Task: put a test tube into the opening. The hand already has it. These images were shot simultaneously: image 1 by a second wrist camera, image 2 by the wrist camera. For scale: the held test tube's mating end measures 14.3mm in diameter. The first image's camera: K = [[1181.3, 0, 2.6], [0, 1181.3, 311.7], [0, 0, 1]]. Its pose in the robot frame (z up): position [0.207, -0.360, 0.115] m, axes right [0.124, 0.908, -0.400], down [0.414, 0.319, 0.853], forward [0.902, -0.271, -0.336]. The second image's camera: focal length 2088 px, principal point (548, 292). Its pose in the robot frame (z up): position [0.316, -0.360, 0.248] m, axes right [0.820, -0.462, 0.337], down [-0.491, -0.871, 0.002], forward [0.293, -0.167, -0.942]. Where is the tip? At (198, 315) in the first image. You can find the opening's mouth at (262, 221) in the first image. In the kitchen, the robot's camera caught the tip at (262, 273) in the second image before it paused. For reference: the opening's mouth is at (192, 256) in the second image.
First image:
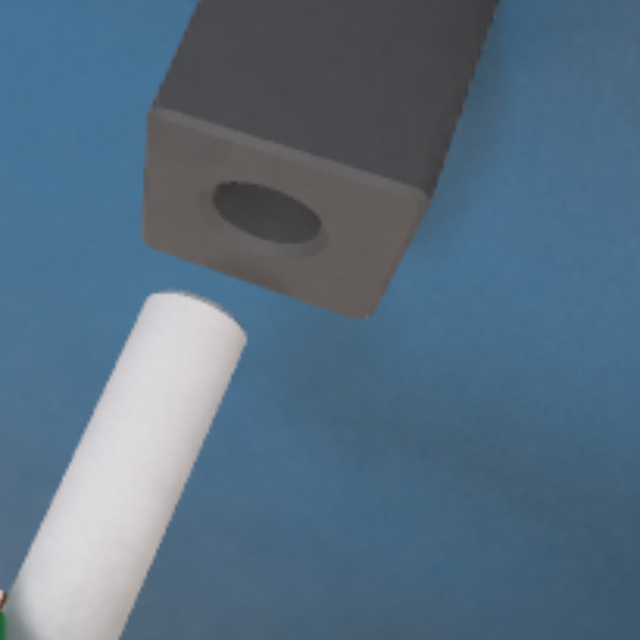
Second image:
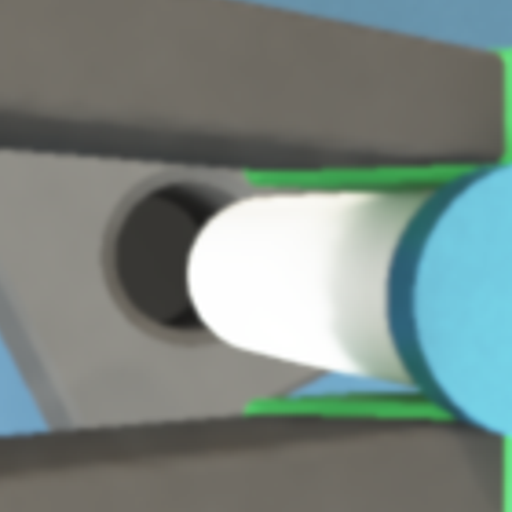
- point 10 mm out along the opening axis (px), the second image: (211, 254)
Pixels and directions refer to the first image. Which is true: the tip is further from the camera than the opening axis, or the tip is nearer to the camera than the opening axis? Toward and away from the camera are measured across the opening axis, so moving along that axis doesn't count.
further
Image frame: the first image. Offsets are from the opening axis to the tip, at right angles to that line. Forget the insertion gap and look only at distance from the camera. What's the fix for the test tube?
Move it toward the camera.
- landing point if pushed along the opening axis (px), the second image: (232, 274)
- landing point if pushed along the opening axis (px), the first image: (235, 223)
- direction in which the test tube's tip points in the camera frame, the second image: [-0.36, -0.03, 0.93]
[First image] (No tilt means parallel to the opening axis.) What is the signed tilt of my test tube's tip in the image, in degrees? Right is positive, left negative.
2°
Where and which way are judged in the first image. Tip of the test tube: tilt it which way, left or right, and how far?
2° to the left
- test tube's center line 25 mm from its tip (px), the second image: (330, 280)
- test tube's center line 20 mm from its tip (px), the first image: (139, 447)
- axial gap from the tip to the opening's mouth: 15 mm
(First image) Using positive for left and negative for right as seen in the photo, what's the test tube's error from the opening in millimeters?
+3 mm
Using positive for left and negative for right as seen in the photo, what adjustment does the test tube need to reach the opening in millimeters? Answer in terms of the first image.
-3 mm
